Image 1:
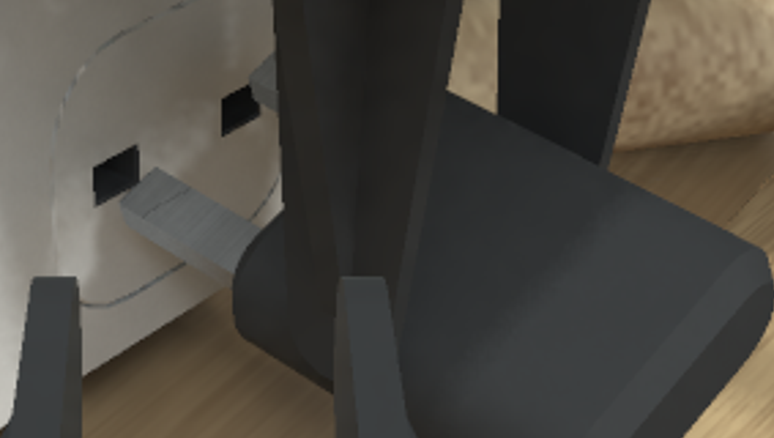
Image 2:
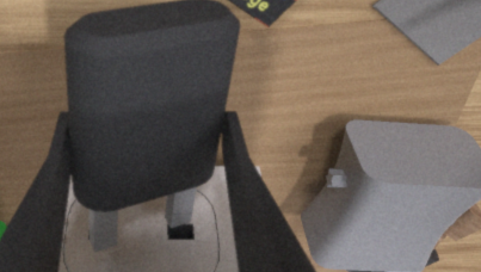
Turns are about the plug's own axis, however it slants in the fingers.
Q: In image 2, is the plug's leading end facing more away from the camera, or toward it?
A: away

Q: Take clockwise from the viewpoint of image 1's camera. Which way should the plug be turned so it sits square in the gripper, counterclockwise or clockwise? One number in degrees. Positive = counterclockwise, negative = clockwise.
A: -23.4

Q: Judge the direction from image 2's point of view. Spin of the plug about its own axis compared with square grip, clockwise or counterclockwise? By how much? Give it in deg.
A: counterclockwise, 23.4°

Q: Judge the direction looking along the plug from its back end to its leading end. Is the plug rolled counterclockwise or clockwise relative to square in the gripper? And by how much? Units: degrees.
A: counterclockwise, 23.4°

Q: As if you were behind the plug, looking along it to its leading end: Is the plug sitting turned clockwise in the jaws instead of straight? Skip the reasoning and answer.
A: no
